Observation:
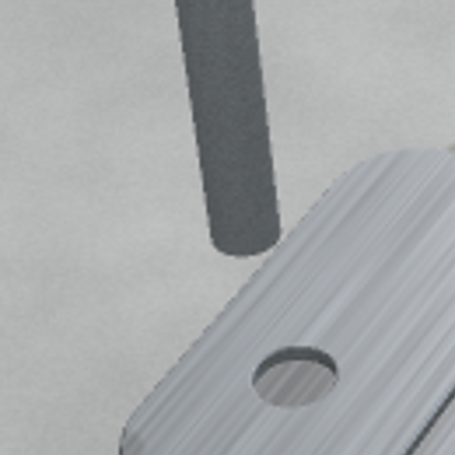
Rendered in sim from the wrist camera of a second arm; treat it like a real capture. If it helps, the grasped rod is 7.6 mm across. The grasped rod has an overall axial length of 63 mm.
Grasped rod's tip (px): (246, 234)
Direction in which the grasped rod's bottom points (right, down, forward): [0.08, 0.70, 0.71]
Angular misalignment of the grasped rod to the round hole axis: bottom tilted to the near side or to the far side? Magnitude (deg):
1° to the near side
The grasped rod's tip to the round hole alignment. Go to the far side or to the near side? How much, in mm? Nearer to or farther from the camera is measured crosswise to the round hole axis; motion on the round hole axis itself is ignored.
1.6 mm to the near side
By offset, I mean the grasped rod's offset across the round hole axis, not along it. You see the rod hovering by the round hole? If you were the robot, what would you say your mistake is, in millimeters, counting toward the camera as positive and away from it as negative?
-1.6 mm
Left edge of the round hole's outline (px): (251, 382)
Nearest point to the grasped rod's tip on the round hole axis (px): (273, 239)
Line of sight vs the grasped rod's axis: 52°
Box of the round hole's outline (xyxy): [251, 347, 335, 406]
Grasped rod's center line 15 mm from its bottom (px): (230, 117)
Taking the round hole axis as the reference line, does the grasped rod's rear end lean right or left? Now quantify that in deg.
1° right
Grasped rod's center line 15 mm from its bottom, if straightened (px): (227, 119)
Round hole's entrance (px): (293, 376)
